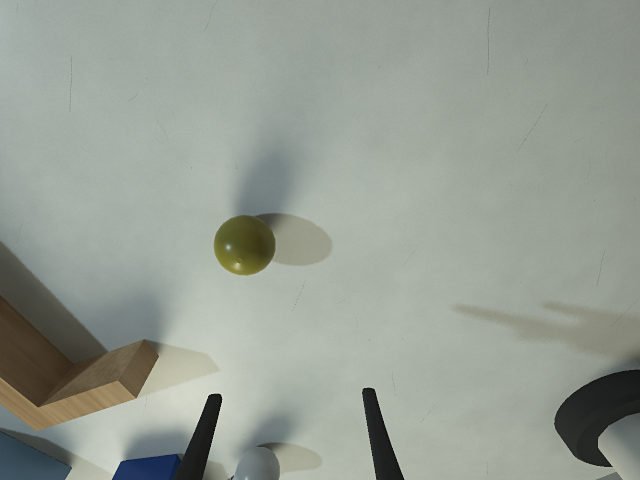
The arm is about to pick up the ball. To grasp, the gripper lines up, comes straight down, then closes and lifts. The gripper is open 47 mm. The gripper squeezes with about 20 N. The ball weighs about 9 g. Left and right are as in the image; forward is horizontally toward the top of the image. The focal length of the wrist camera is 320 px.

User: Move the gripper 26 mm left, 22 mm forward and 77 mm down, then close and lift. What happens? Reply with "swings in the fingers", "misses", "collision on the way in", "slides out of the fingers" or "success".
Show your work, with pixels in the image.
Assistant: Open fingertips: [202, 237] and [293, 234]
Their height above the table: 11 mm
Way in: clear.
The fingers overlap it by 20 mm from their tips.
Width at the pads: 29 mm
Once gripped, the pads press on it head-on.
Weight: about 9 g
Center of mass: [245, 245], 3 mm horizontally from the middle of where it's gripped
The pads can hold that.
Answer: success

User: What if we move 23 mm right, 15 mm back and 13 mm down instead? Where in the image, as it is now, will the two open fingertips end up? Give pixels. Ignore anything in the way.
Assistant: [293, 391] and [412, 386]

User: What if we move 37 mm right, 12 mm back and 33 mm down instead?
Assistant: [326, 347] and [430, 343]

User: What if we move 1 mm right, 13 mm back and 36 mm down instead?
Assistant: [247, 346] and [350, 342]

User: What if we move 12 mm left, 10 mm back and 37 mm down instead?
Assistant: [218, 340] and [322, 336]
